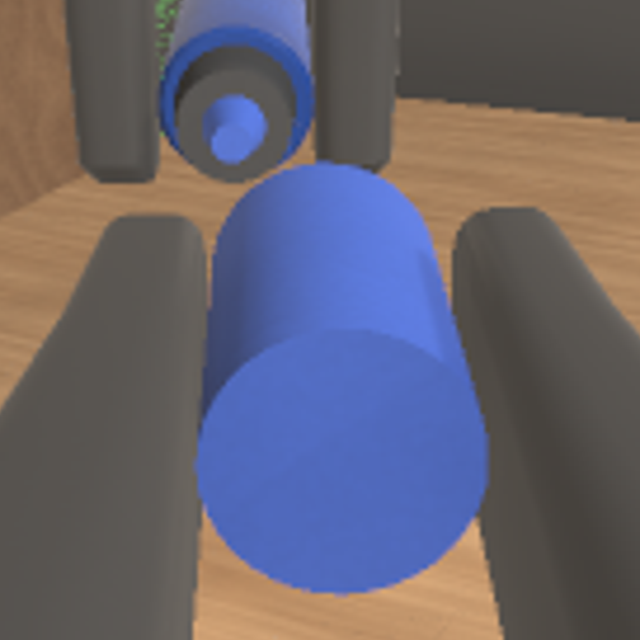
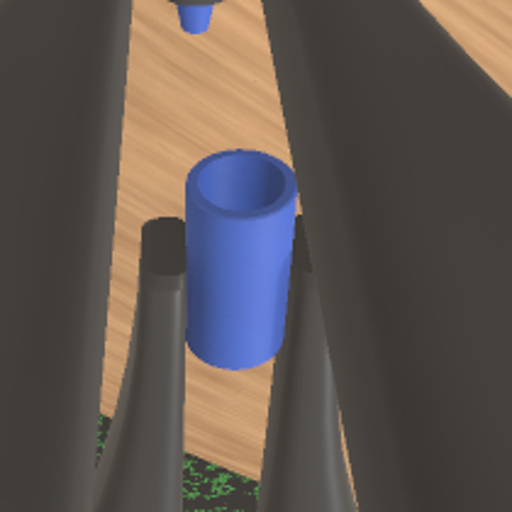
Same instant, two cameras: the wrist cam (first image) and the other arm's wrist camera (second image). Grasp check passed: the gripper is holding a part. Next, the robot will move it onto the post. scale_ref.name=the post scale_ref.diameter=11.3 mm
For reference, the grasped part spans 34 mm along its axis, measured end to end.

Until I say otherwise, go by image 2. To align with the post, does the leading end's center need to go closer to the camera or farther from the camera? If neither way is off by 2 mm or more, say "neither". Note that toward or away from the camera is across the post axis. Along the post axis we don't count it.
Closer

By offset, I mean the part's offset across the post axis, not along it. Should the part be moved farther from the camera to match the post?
No

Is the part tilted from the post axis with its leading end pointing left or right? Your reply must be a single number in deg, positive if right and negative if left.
0
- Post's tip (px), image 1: (231, 143)
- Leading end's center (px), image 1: (323, 269)
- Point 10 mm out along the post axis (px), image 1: (229, 174)
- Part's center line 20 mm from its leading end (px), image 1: (333, 373)
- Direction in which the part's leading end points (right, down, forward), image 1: [-0.01, -0.21, 0.98]
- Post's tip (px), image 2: (194, 26)
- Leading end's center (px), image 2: (241, 182)
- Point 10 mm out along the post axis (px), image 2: (193, 91)
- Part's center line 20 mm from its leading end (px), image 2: (237, 277)
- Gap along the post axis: 27.7 mm
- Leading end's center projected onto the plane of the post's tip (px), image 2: (249, 17)
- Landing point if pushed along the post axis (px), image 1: (315, 169)
